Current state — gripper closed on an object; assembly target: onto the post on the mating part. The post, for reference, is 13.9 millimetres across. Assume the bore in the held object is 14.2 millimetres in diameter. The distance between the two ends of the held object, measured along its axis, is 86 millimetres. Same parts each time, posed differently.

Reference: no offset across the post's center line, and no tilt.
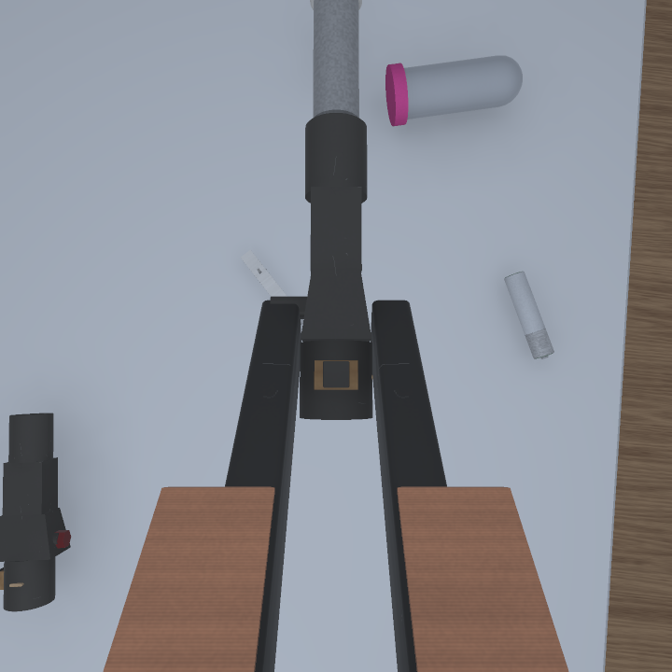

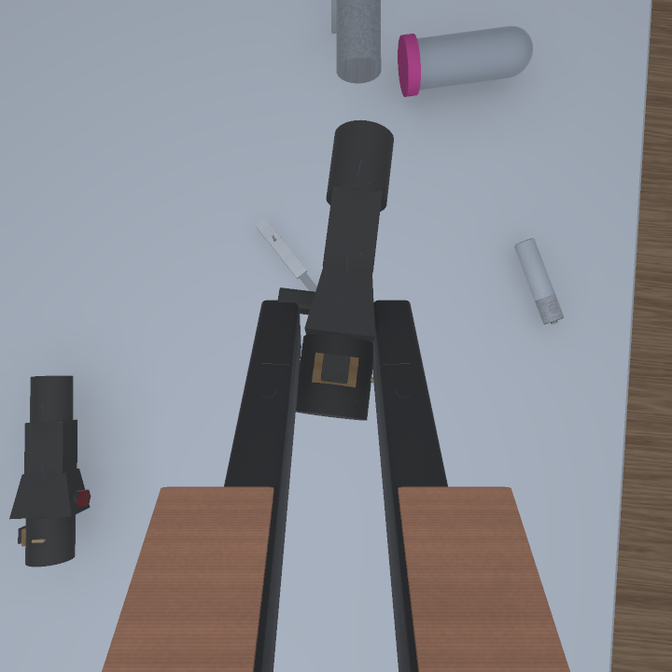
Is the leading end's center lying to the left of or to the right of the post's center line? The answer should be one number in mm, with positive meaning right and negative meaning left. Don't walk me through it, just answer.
1.6

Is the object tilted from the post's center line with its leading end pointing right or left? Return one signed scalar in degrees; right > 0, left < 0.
7
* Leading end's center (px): (364, 136)
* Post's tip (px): (358, 71)
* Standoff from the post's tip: 20.4 mm

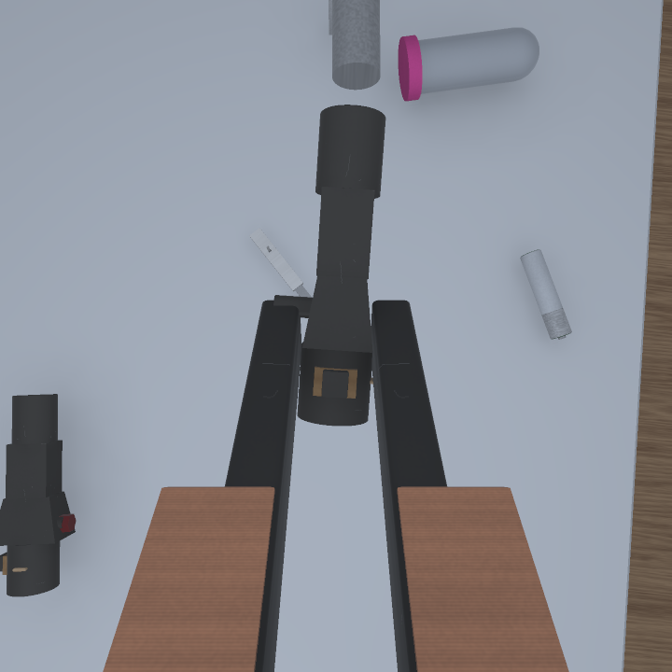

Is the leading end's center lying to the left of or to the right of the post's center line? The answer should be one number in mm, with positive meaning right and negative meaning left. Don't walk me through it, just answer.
-0.9

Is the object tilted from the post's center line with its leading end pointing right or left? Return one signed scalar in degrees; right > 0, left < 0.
4
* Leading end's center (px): (353, 115)
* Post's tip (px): (356, 76)
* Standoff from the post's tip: 12.8 mm

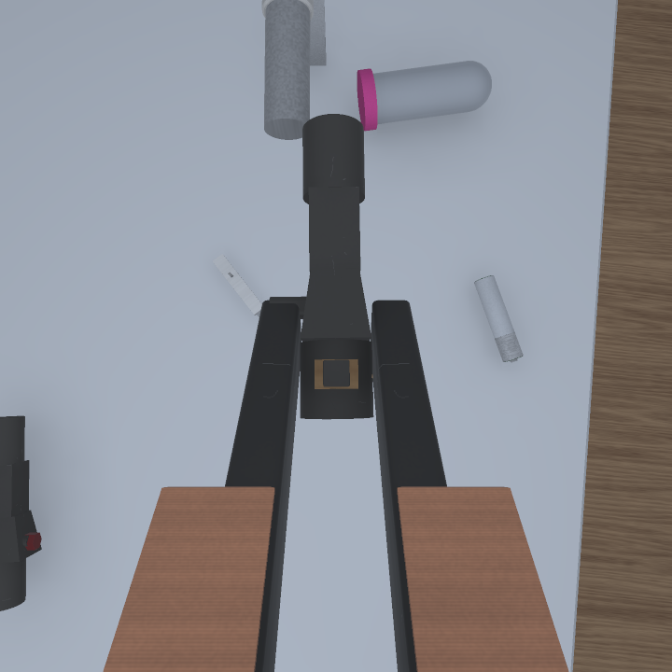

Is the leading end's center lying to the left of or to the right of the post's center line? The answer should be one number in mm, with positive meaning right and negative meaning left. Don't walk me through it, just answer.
14.0

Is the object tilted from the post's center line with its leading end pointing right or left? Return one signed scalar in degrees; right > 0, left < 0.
-1
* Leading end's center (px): (333, 128)
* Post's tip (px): (286, 129)
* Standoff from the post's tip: 0.3 mm
